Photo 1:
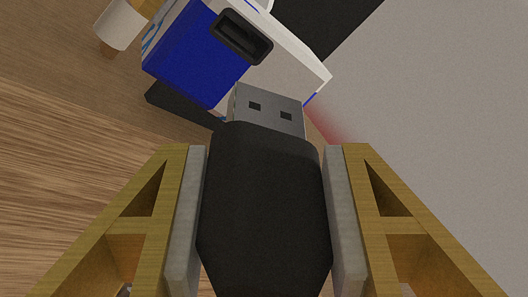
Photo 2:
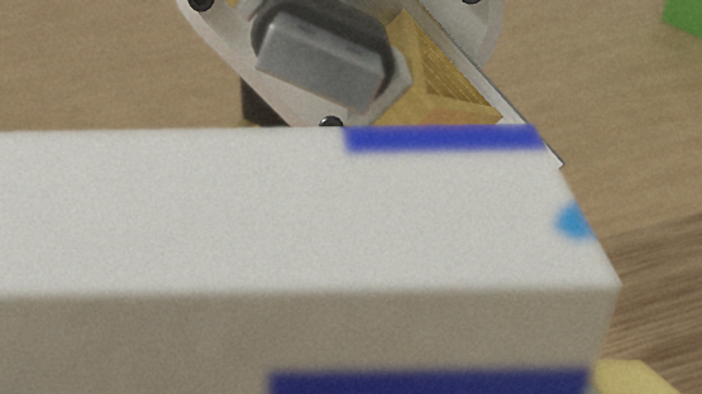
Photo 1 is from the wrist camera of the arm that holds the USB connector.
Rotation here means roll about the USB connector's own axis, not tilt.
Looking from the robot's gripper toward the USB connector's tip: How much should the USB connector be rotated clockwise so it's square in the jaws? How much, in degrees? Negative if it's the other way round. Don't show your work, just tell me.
-21.4

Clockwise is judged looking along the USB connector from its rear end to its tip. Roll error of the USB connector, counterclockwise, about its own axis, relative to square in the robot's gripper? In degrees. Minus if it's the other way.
-21.4

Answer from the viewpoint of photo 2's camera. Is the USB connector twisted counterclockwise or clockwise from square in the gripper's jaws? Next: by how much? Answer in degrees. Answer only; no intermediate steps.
counterclockwise, 21.4°

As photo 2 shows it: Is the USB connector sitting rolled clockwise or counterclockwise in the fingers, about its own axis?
counterclockwise
